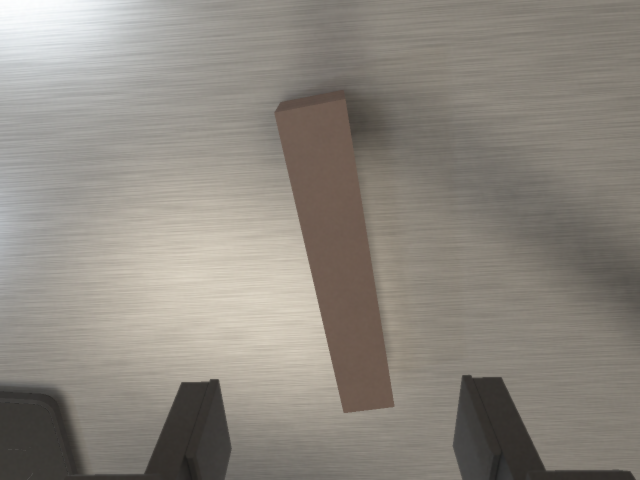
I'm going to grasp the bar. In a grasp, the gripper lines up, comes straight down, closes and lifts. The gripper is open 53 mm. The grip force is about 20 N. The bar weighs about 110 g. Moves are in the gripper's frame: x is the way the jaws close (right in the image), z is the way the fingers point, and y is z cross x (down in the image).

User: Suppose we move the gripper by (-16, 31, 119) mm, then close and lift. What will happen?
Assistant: A finger hits the bar on the way in.
